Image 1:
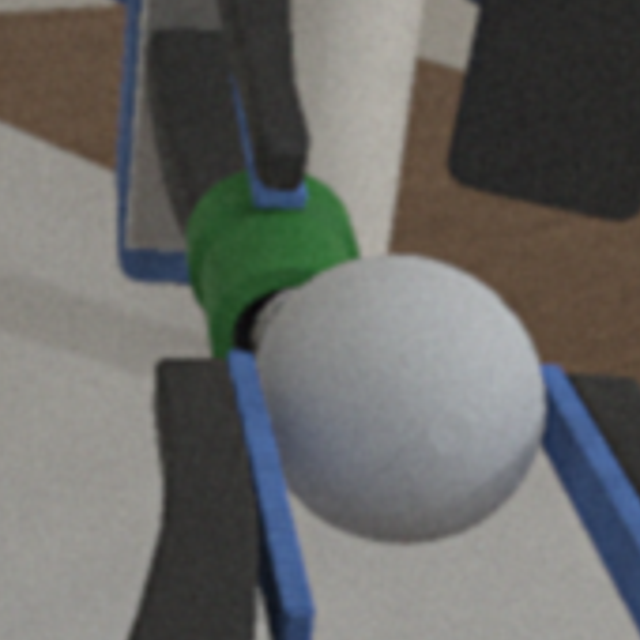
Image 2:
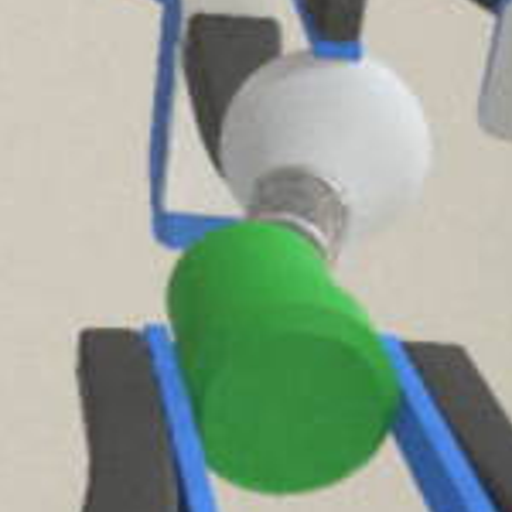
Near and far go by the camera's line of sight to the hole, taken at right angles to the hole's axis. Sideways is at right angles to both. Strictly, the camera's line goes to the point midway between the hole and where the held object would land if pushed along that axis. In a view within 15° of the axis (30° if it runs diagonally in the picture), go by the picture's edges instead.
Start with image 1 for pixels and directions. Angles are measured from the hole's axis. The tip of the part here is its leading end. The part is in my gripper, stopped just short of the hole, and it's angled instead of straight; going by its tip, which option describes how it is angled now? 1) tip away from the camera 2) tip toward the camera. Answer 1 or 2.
1

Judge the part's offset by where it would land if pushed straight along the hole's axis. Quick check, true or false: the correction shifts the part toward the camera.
False

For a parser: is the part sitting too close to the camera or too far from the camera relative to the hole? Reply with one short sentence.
It is too close to the camera.

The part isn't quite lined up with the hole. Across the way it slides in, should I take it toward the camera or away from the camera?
away

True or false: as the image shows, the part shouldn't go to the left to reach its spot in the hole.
False

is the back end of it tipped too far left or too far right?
right

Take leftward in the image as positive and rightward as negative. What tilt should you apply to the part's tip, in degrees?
-15°
